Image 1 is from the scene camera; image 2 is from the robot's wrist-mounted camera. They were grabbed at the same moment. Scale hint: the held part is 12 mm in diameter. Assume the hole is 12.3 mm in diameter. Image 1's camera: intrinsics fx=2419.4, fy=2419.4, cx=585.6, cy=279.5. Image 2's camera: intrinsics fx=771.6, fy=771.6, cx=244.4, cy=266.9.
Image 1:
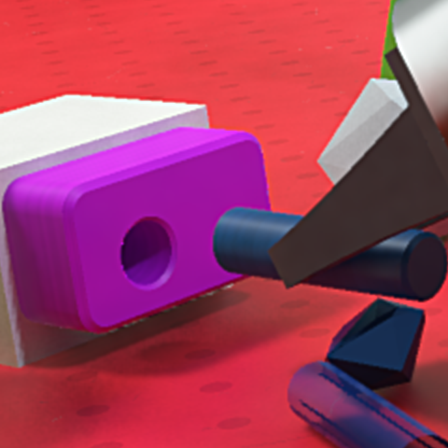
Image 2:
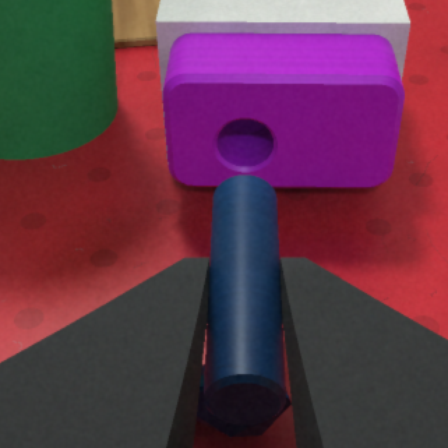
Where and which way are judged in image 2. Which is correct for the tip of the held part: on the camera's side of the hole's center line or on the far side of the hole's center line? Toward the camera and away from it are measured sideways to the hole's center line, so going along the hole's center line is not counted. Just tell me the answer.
Camera's side
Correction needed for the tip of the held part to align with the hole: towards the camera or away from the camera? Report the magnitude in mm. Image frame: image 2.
Away, 5 mm
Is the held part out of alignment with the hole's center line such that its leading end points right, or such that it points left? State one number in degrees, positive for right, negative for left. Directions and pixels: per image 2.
-1.0
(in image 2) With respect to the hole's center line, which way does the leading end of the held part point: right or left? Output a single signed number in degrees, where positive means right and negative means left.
-1.0
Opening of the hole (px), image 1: (149, 253)
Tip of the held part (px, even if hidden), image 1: (233, 239)
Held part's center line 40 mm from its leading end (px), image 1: (396, 263)
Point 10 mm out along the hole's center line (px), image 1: (184, 258)
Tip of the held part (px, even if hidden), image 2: (244, 197)
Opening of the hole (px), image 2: (245, 145)
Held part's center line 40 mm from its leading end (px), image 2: (244, 364)
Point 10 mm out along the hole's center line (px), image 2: (244, 173)
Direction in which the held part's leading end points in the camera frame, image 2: [0.00, -0.69, 0.72]
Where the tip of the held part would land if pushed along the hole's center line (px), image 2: (246, 127)
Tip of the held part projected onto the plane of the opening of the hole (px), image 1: (146, 228)
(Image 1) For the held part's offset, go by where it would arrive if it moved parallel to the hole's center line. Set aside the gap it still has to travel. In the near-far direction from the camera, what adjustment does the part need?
Move it farther from the camera.
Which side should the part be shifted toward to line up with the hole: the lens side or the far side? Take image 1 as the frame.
the far side
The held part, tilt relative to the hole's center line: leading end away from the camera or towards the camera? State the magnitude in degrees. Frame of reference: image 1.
Towards, 1.2 degrees
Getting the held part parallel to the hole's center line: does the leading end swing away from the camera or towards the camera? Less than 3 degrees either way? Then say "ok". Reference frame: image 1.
ok
